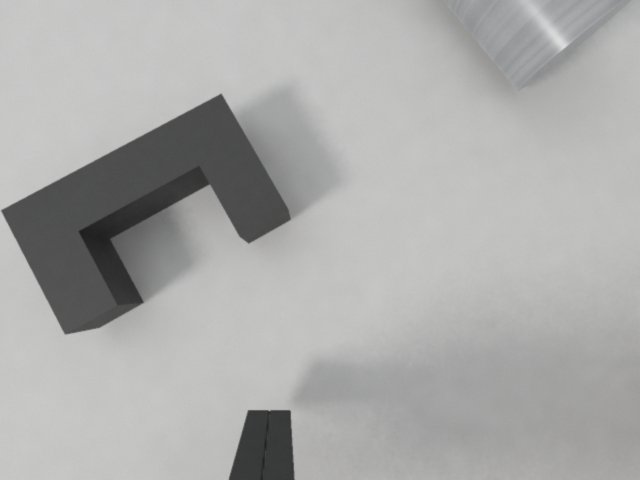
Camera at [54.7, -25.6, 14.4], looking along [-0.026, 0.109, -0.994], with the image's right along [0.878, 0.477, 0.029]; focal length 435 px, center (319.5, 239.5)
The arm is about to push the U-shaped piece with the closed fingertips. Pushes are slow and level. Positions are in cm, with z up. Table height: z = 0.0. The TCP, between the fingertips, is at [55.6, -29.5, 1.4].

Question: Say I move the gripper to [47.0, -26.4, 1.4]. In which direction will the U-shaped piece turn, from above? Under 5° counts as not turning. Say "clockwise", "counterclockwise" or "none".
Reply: clockwise

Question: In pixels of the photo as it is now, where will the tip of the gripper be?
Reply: [70, 187]

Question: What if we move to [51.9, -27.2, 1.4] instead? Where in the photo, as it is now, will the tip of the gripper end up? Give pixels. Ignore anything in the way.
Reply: [196, 291]

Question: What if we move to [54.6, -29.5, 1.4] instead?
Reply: [239, 405]
